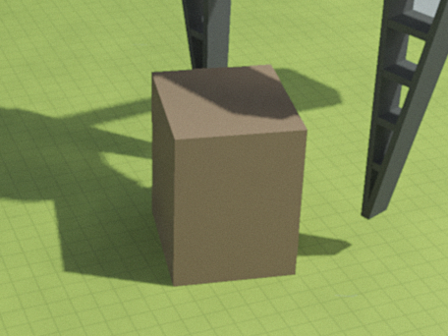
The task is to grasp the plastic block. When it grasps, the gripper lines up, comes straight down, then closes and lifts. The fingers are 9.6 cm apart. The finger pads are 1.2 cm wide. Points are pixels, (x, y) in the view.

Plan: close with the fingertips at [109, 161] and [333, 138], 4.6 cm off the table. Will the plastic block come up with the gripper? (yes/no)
yes
